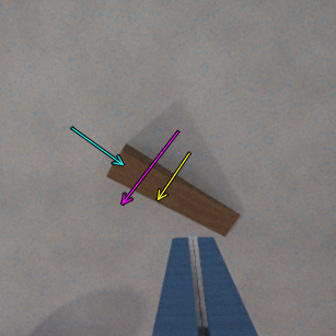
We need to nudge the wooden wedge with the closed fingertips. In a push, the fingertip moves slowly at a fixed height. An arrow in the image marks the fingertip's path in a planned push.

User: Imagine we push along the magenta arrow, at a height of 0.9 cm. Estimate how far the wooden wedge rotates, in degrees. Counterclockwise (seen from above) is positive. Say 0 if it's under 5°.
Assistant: 46
